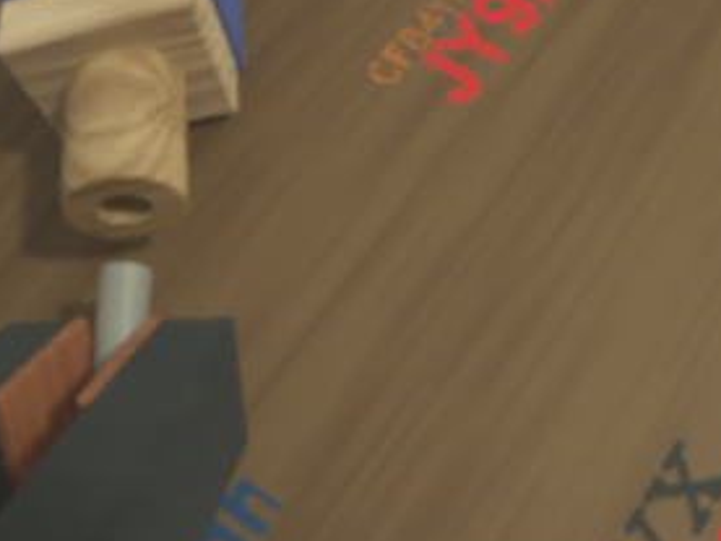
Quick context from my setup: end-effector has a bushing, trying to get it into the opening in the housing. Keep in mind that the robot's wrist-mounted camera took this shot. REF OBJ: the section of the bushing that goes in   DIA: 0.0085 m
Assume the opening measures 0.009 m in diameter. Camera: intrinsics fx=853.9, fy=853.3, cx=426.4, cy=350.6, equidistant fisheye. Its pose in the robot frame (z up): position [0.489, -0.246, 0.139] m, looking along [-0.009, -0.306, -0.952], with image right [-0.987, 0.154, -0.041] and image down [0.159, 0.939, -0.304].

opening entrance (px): (124, 210)
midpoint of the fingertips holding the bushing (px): (127, 378)
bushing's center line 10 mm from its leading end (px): (121, 330)
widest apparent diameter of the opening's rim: 53 px
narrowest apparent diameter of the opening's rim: 26 px
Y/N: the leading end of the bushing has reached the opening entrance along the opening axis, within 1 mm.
no
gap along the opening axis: 11.2 mm
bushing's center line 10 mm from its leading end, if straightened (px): (127, 327)
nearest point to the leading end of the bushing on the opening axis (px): (125, 270)
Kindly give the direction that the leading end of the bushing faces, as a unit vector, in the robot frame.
[-0.15, -0.98, 0.10]
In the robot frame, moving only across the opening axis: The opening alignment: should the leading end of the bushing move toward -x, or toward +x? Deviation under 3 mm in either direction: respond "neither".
neither
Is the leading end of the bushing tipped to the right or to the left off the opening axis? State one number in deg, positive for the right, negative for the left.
+6.2
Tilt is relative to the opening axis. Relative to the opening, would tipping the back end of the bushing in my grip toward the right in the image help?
Yes
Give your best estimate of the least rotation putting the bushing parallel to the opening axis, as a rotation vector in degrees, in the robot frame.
[6, 0, 9]
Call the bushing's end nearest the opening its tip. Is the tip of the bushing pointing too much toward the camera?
Yes
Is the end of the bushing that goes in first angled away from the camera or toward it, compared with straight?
toward
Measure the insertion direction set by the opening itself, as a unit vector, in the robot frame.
[0.00, -1.00, 0.00]
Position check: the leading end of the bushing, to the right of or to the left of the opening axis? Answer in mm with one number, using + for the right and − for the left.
+0.2
